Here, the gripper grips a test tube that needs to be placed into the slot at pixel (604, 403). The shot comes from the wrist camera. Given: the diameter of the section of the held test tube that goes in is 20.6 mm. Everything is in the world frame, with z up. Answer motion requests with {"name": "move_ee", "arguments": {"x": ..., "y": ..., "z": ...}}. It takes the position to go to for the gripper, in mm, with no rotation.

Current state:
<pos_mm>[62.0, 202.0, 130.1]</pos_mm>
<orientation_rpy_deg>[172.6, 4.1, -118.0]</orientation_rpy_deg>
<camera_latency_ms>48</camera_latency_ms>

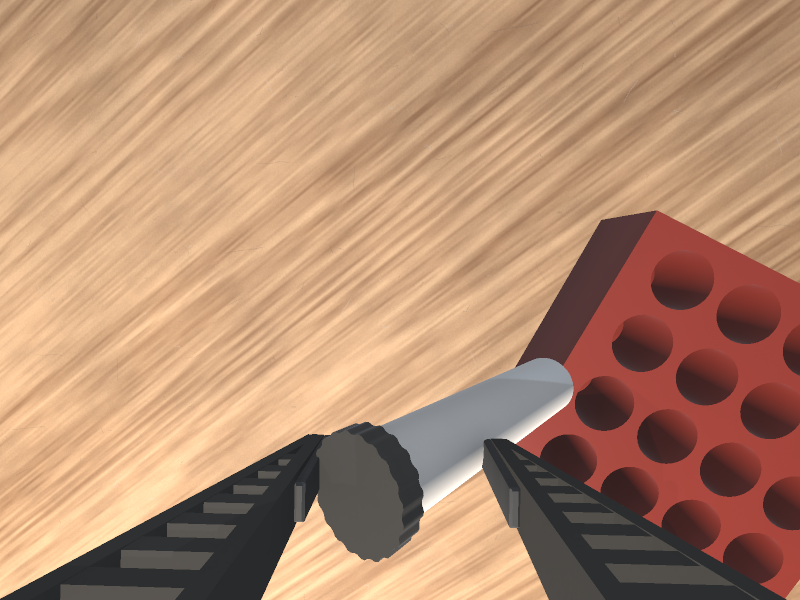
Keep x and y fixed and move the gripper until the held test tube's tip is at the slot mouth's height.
{"name": "move_ee", "arguments": {"x": 62.0, "y": 202.0, "z": 117.8}}

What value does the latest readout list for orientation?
[172.6, 4.1, -118.0]

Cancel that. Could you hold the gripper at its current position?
{"name": "move_ee", "arguments": {"x": 62.0, "y": 202.0, "z": 130.1}}
